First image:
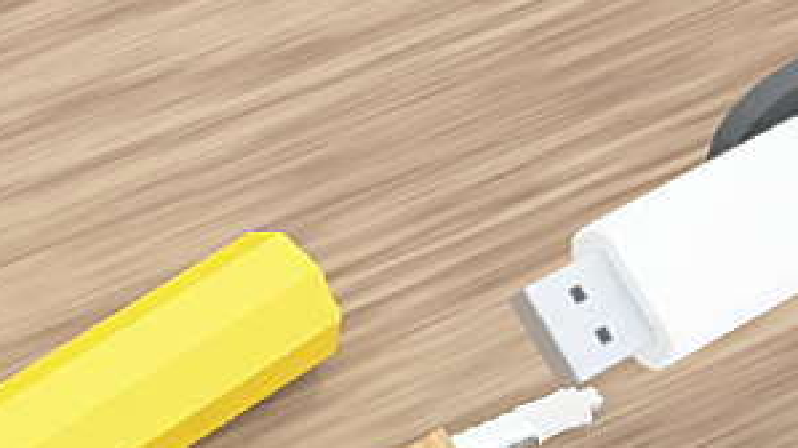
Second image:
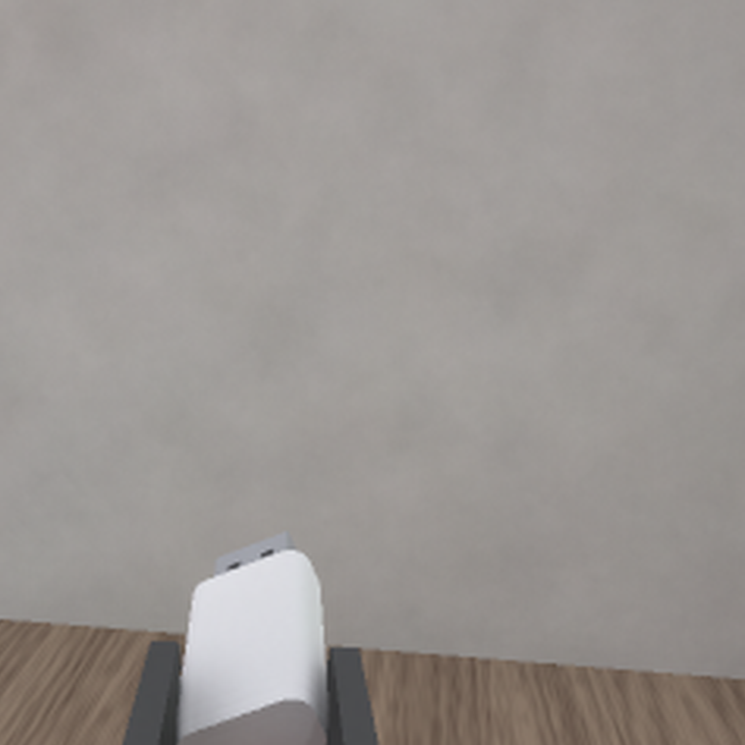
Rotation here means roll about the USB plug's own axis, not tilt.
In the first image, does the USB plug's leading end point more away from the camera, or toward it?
Toward
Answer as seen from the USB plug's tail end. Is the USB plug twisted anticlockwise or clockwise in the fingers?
Anticlockwise
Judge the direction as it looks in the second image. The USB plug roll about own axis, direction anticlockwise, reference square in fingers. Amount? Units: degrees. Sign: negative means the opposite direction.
25
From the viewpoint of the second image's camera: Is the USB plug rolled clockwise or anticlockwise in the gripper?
Anticlockwise
